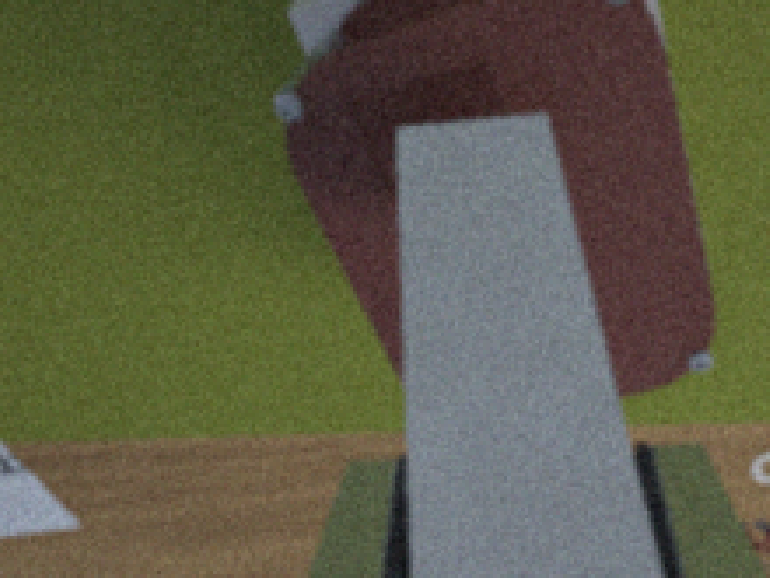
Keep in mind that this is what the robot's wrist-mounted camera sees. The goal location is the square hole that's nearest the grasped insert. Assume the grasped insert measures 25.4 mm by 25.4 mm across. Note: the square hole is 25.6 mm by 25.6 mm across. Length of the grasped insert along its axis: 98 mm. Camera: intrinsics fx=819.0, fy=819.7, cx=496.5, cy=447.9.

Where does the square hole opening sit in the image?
(442, 150)
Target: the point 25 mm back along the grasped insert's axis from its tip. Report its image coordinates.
(489, 273)
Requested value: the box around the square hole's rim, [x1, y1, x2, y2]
[352, 59, 527, 229]
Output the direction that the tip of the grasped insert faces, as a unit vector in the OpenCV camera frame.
[-0.09, -0.78, 0.62]
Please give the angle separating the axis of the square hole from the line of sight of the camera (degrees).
22
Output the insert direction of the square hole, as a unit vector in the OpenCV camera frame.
[0.04, -0.66, 0.75]
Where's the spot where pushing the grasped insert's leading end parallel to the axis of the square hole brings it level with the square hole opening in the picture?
(480, 160)
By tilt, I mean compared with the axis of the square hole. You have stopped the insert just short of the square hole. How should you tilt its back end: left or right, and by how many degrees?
Left, 10°
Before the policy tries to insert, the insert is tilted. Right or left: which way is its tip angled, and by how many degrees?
Left, 10 degrees
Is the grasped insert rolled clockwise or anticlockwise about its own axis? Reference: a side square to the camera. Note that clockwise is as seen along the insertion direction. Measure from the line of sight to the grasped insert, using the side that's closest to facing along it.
Clockwise
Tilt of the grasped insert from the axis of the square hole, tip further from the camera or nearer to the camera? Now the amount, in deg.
8° nearer
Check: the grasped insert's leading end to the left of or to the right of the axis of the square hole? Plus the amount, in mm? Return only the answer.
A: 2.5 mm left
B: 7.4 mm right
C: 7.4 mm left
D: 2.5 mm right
B
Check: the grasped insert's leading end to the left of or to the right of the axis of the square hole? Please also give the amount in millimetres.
7.4 mm right
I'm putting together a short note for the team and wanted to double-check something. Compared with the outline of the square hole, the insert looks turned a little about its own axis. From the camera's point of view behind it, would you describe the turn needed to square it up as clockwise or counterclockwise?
Counterclockwise
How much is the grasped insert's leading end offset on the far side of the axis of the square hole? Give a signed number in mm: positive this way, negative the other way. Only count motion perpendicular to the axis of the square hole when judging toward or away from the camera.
0.2
